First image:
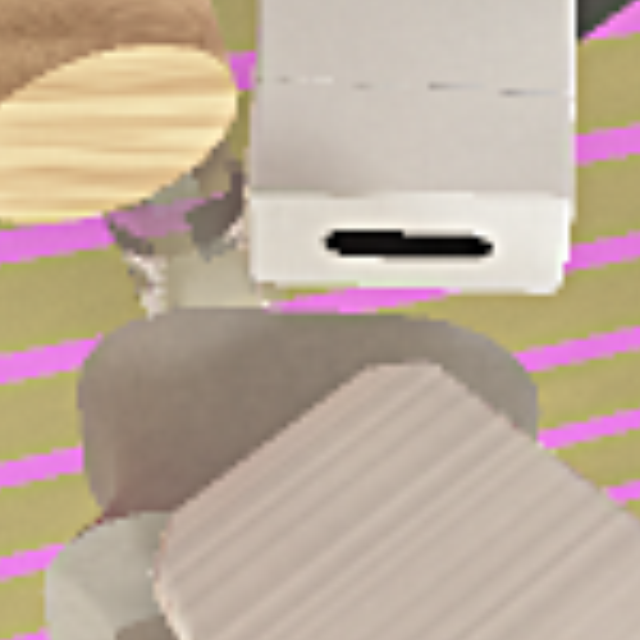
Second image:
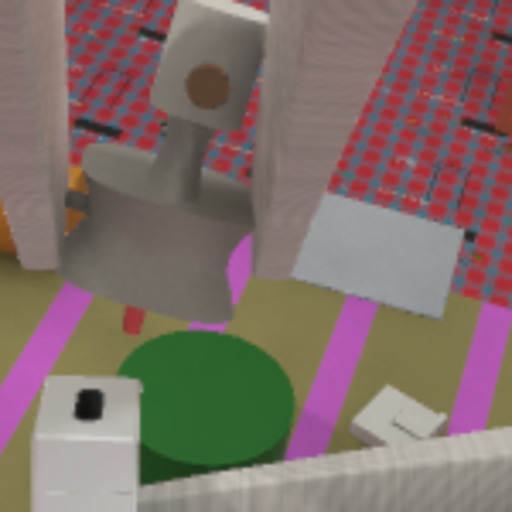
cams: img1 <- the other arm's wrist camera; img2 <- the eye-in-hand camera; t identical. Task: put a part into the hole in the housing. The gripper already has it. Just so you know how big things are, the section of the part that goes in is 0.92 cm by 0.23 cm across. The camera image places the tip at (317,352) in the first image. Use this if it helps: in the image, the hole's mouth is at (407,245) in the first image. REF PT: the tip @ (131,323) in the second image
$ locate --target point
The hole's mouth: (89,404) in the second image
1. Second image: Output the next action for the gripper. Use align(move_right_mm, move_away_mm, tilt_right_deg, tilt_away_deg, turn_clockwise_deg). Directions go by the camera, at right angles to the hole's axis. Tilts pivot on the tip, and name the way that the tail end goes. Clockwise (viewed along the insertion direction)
align(-5.1, -4.8, -14, 0, 0)
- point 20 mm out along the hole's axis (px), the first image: (394,555)
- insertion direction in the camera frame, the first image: [0.01, -0.86, 0.51]
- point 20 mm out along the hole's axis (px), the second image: (92,256)
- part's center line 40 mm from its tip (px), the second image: (221,23)
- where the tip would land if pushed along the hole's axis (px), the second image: (129,391)
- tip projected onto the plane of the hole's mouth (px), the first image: (326,205)
